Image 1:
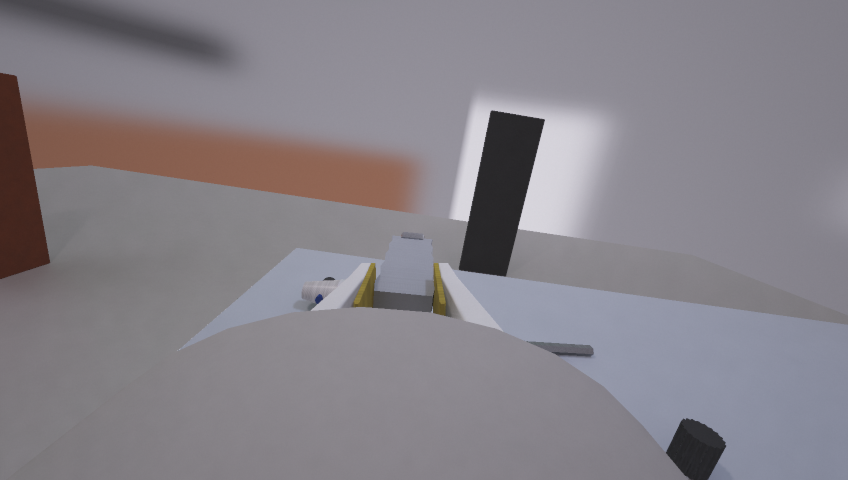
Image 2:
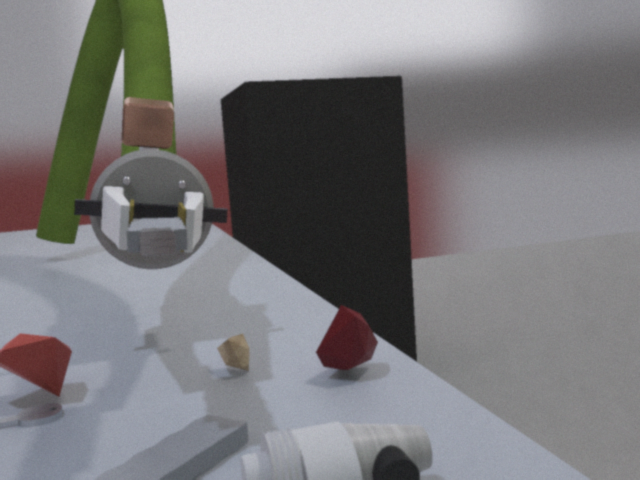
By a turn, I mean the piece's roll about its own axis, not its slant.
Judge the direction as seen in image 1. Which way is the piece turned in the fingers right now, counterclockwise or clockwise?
Clockwise

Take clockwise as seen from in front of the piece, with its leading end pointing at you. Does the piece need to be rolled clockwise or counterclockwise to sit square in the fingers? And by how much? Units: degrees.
Clockwise, 5 deg

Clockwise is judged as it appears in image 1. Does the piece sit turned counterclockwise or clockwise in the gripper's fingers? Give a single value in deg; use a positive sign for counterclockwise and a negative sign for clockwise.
-5

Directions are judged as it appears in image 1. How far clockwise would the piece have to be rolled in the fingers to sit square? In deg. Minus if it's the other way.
-5
